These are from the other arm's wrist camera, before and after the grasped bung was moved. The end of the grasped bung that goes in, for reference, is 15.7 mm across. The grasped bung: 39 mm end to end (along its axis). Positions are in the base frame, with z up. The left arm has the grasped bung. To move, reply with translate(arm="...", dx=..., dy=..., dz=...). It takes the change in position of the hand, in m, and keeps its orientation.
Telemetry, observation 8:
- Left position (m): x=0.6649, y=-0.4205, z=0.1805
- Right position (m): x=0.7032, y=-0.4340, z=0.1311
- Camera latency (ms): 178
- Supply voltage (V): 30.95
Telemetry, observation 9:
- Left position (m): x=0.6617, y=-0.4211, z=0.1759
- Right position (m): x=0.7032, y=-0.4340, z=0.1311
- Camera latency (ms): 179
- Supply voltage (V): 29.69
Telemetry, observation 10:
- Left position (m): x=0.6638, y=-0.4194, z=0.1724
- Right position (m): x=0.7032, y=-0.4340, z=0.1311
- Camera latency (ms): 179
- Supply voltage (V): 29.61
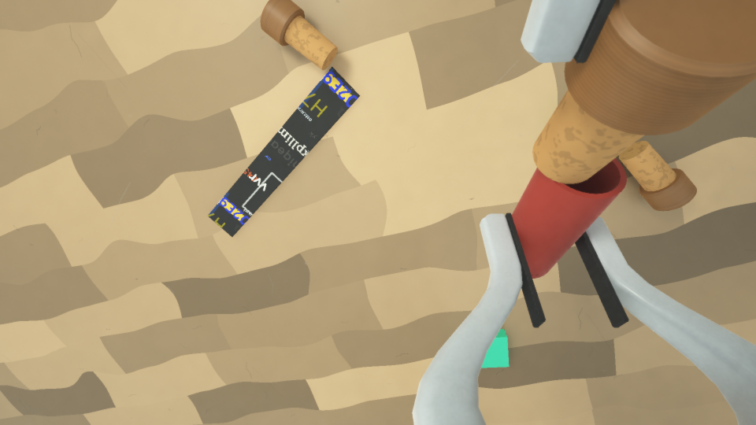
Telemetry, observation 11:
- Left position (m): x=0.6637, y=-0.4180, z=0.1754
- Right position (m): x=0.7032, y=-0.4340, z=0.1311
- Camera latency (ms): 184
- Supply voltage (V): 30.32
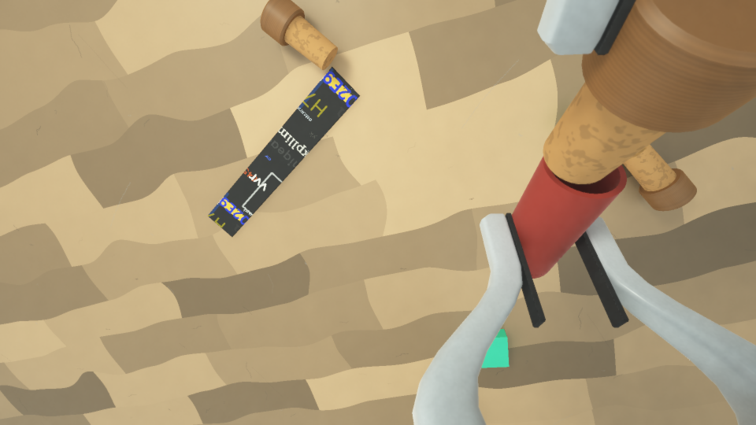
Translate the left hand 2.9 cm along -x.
translate(arm="left", dx=-0.0290, dy=0.0000, dz=0.0000)
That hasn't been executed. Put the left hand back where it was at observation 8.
translate(arm="left", dx=0.0012, dy=-0.0025, dz=0.0051)
